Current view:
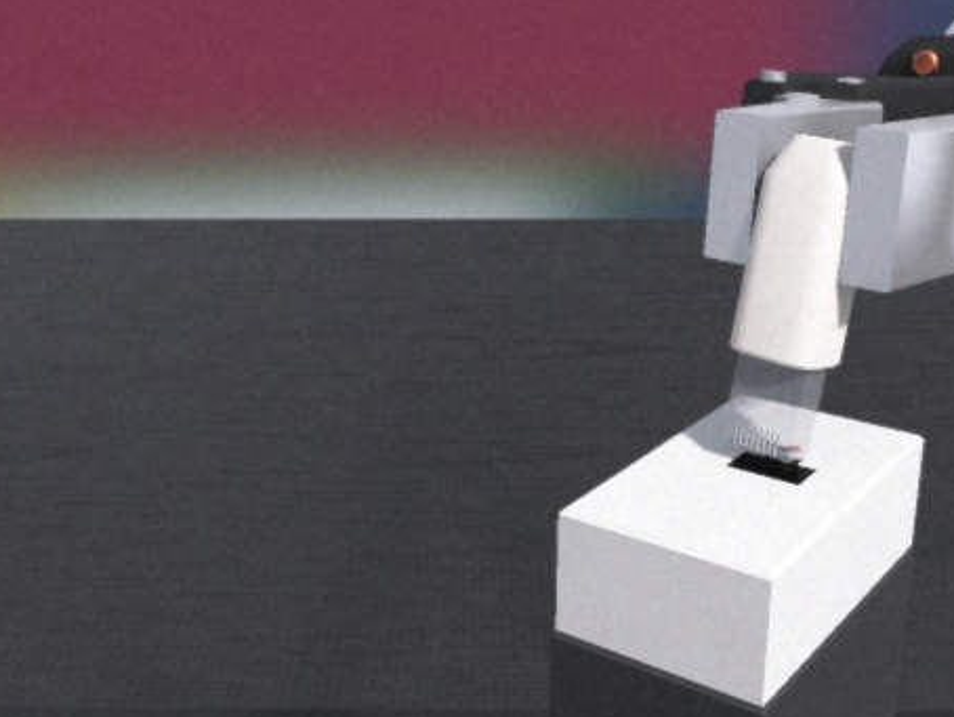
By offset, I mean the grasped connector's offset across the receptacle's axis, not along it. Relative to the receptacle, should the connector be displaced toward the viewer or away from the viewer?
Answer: Toward the viewer
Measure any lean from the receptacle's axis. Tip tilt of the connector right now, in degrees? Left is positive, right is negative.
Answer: +7°
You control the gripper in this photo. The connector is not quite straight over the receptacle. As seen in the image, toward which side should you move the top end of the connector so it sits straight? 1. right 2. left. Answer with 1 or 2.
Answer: 2
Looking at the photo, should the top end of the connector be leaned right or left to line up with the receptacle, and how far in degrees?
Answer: Left, 7°
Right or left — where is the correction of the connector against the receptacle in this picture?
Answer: Right
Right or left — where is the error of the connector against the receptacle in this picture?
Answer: Left
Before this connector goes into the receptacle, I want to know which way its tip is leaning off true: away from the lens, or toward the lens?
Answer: Toward the lens
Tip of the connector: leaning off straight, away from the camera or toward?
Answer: Toward
